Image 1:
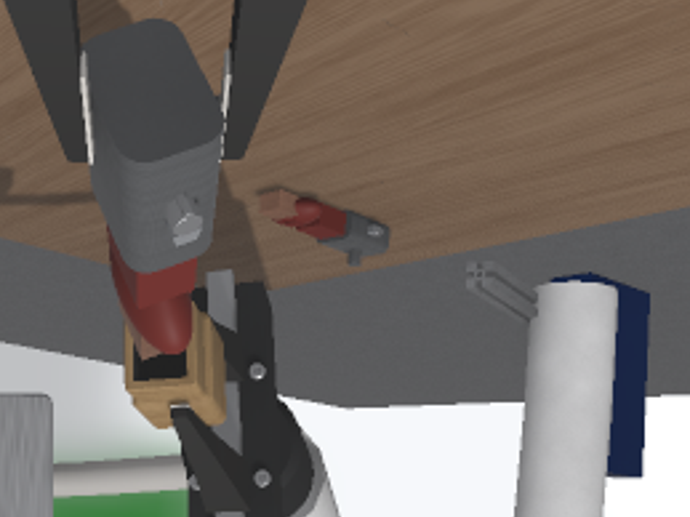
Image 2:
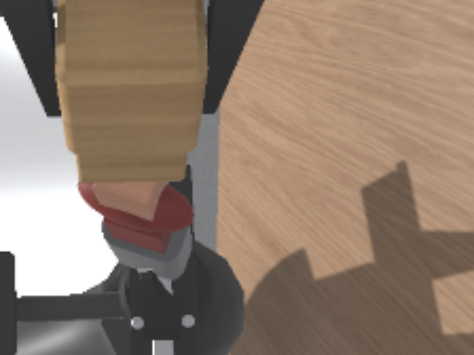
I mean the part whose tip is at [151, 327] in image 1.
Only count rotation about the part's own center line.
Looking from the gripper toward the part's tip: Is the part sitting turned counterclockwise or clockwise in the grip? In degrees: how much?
Counterclockwise, 21°
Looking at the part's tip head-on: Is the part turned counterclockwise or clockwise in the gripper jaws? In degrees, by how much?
Clockwise, 21°
